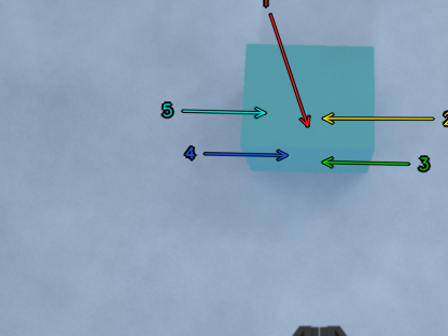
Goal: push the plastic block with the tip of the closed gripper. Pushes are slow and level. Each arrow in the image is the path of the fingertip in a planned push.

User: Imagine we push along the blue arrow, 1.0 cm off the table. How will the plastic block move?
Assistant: It slides, and turns counterclockwise by about 30° (seen from above).
